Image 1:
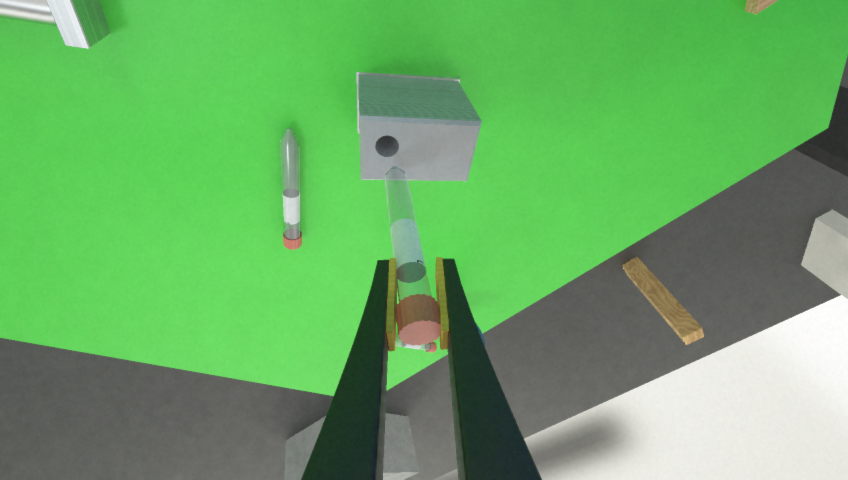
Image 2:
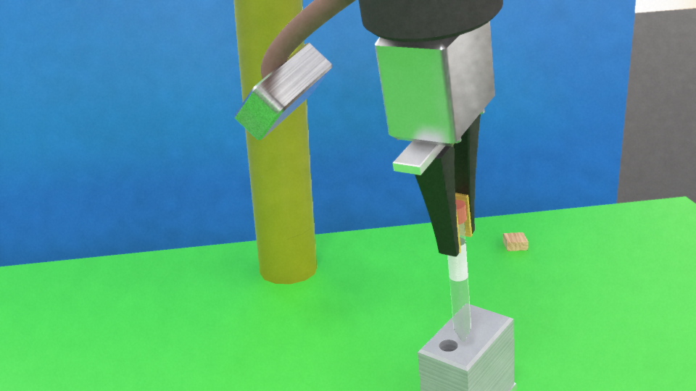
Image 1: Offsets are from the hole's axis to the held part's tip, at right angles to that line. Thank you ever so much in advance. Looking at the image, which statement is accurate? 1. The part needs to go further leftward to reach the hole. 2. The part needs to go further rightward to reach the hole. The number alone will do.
1
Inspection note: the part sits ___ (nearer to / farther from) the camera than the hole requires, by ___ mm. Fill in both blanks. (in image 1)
Farther from, 10.1 mm
